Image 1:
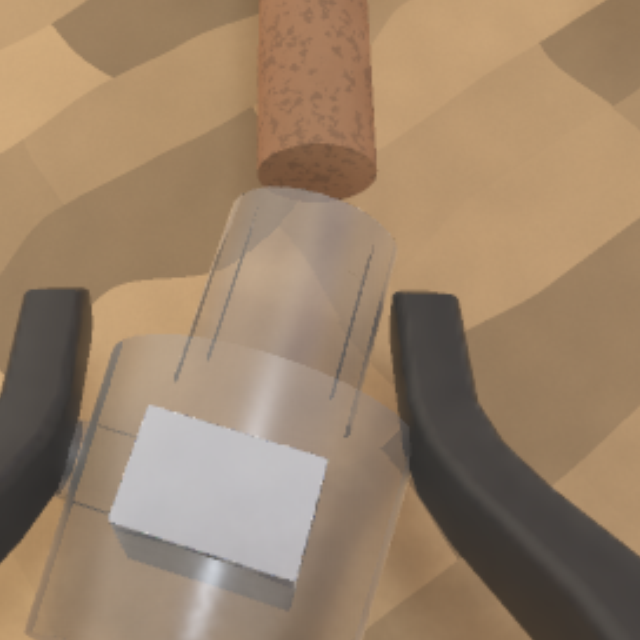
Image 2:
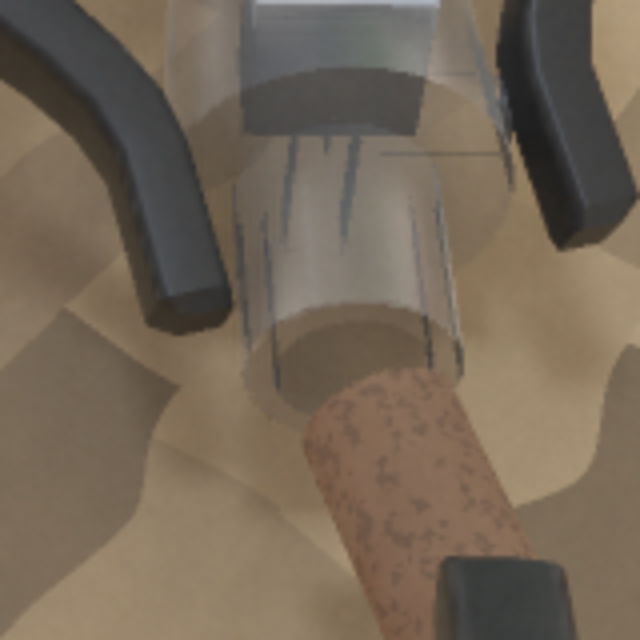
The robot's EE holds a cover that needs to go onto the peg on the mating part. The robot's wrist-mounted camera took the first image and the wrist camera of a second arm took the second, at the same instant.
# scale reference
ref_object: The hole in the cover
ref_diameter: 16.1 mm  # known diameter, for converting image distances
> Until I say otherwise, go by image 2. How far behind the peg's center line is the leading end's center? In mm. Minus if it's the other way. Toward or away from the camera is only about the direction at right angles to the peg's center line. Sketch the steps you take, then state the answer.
Image 2: leading end at (353, 373), peg at (378, 420)
Image 1: leading end at (314, 230), peg at (317, 174)
Let g be the gap along the axis, d the offset away from image 2's camera, and s the offset to the right in image 2
s ≈ -0.3 mm
In image 2 it looks 5.3 mm out along the axis: 0.85 g - 0.52 d = 5.3
In image 1 it looks 7.3 mm out along the axis: 0.87 g + 0.45 d - 0.2 s = 7.3
Solving: g = 7.4 mm, d = 1.8 mm
Final answer: +1.8
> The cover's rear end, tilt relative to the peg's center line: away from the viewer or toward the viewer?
away
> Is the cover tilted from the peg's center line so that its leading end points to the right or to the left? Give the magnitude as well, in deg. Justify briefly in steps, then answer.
Leading end at (353, 373)
50 mm back along its center line: (319, 33)
If it were straight, that would be at (198, 37)
The difference has a component of 111.8 px to the right
At about 8.75 px/mm, that's 111.8 / 8.75 = 12.8 mm
Its rear end leans asin(12.8 / 50) = 15° that way, so its leading end points to the left
Final answer: 15 degrees left
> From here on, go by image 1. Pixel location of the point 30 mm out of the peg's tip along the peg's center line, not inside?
(322, 394)
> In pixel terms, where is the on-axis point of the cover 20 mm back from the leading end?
(271, 372)
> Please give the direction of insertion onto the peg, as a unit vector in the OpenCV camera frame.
[0.02, -0.85, 0.52]
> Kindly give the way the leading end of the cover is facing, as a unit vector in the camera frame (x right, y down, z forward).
[0.30, -0.83, 0.48]
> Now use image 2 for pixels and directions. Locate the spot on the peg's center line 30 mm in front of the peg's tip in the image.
(275, 198)
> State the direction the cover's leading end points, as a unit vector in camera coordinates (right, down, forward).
[0.02, 0.75, -0.66]
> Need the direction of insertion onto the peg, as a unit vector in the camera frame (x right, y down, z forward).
[0.30, 0.74, -0.61]
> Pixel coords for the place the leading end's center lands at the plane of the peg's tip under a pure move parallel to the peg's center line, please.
(380, 430)
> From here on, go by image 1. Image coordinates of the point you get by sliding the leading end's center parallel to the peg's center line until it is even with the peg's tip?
(312, 181)
